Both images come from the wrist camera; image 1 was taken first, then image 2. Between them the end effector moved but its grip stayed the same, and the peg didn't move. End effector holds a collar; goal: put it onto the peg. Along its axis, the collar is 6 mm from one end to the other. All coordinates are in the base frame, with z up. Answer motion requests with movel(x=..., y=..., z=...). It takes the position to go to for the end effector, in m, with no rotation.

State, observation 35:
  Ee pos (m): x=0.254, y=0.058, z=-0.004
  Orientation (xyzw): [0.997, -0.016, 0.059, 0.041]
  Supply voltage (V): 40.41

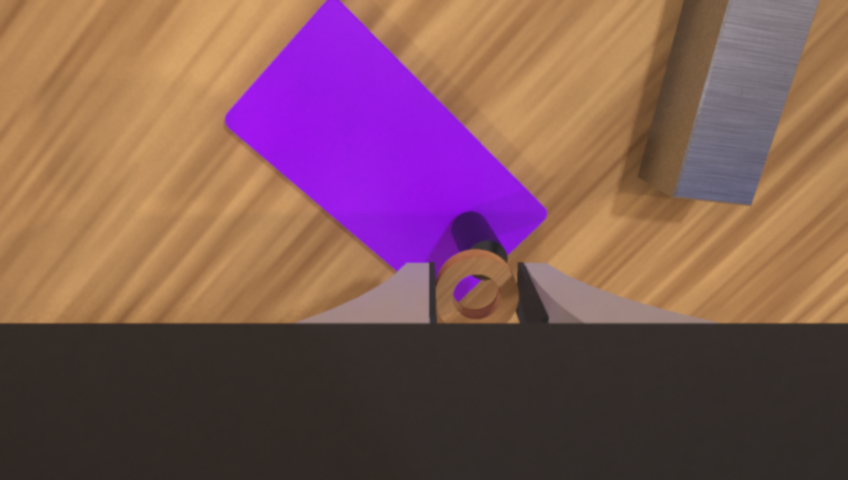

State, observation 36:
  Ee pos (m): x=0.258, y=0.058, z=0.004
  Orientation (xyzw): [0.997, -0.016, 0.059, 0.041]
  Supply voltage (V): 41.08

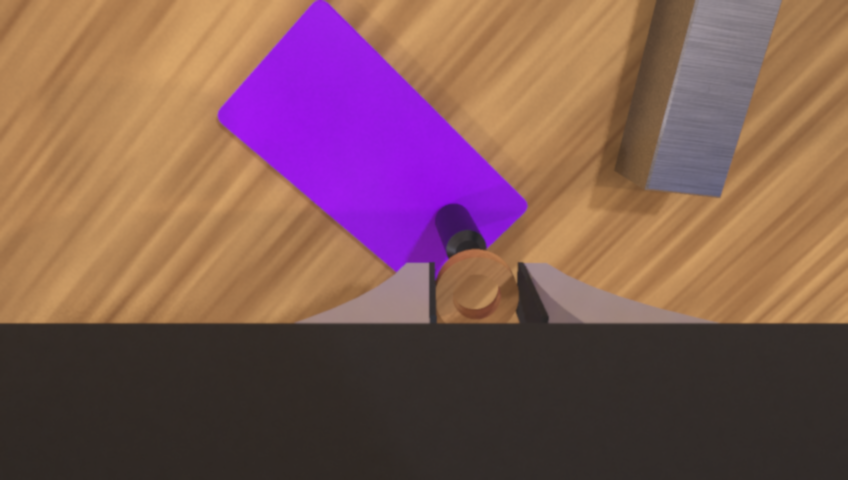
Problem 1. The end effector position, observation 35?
x=0.254, y=0.058, z=-0.004
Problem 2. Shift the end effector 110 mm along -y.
movel(x=0.258, y=-0.052, z=0.004)
